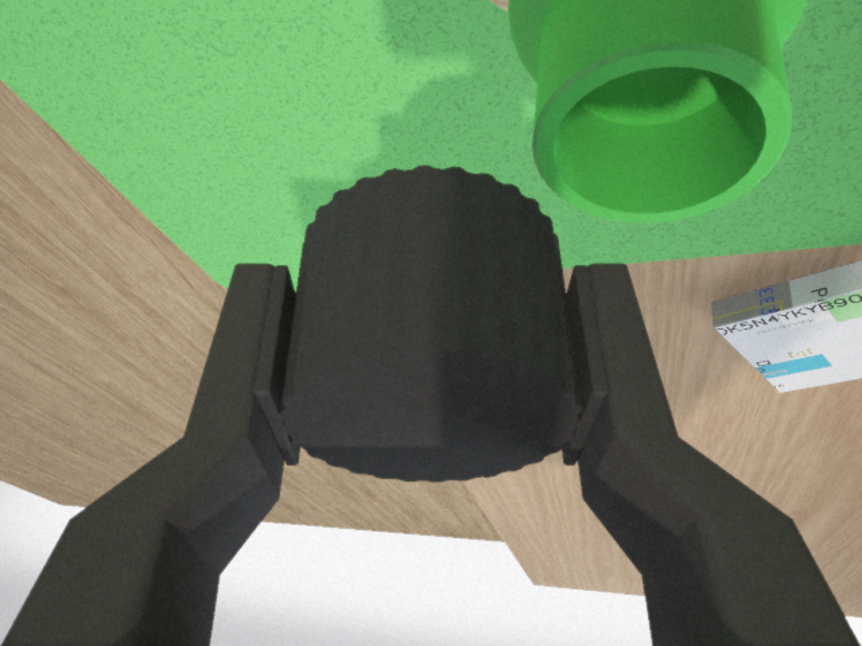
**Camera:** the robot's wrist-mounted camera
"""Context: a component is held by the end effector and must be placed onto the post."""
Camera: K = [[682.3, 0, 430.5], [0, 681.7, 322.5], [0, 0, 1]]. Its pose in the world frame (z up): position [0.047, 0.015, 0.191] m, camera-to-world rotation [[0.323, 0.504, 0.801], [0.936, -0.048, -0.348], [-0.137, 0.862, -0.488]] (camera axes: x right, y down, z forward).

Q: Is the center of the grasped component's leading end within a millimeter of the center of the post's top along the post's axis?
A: No

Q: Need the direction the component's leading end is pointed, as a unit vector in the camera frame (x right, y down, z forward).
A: [0.00, -0.83, 0.56]

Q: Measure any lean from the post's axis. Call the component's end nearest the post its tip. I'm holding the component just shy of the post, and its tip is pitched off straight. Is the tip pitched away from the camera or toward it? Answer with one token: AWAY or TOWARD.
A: AWAY

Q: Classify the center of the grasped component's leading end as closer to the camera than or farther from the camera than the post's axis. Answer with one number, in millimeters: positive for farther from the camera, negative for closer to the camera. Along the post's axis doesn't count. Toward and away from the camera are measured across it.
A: 18

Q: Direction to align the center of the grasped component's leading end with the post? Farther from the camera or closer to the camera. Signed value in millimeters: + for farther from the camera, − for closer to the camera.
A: -18

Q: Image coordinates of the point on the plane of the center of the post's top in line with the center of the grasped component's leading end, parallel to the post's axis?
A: (437, 220)

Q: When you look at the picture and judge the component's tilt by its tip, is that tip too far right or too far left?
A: The tip is too far left.

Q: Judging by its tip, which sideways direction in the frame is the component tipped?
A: Left

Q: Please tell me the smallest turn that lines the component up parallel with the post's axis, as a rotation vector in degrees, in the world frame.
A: [9, 2, 0]

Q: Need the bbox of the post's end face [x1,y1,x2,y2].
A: [536, 50, 786, 222]

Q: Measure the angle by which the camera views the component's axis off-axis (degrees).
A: 51

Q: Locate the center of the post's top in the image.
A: (655, 149)

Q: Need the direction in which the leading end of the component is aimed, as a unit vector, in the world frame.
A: [0.03, -0.16, -0.99]

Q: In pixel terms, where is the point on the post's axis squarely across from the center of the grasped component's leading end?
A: (656, 194)

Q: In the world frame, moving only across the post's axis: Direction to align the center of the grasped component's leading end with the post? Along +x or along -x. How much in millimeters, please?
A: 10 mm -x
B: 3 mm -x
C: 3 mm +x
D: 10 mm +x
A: A

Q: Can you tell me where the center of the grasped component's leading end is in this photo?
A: (430, 260)
